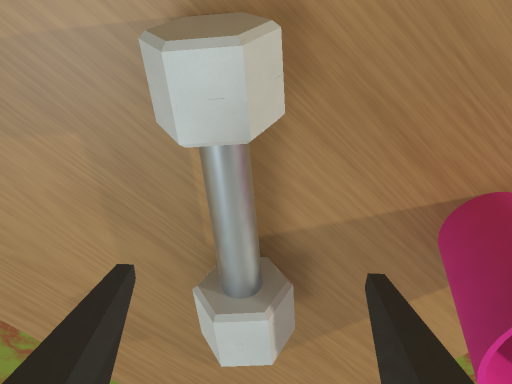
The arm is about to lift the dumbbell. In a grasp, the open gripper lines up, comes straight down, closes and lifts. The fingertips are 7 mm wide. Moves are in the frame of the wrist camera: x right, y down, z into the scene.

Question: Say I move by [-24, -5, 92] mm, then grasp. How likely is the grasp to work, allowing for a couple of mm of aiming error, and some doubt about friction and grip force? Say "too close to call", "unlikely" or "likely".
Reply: too close to call
